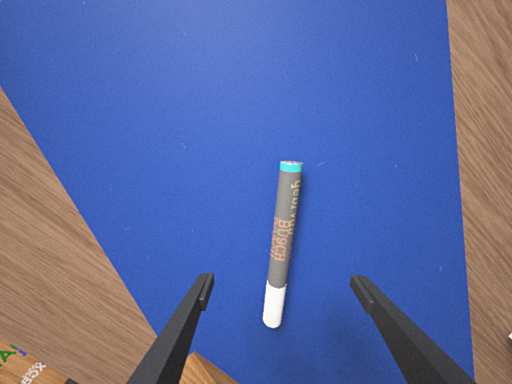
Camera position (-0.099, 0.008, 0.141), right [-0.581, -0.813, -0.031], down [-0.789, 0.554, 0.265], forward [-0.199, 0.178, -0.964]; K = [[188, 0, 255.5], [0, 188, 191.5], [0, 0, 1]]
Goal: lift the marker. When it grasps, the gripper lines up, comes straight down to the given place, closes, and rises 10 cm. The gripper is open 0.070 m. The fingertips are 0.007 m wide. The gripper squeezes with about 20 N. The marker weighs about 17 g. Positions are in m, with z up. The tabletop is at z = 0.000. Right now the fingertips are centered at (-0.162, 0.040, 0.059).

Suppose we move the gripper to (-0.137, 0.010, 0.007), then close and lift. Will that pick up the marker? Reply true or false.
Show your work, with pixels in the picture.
Open fingertips: (241, 185) and (337, 185)
Their height above the table: 0.007 m
Way in: clear.
The fingers overlap it by 0.009 m from their tips.
Width at the pads: 0.016 m
Once gripped, the pads press on it about 5° from head-on.
Weight: about 17 g
Center of mass: (280, 250), 0.053 m horizontally from the middle of where it's gripped
The pads can hold that.
Answer: true

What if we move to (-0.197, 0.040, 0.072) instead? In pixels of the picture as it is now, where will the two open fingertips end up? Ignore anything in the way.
(252, 346) and (397, 349)
